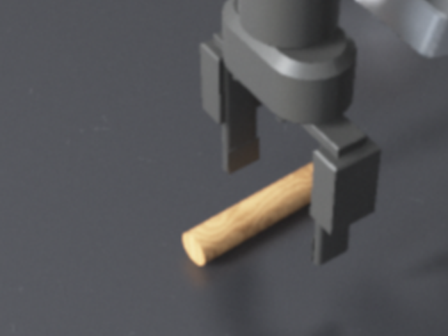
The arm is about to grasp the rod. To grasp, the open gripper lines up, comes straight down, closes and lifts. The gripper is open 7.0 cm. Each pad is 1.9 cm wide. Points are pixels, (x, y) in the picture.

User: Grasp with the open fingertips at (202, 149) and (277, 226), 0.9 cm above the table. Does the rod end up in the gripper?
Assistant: Yes.
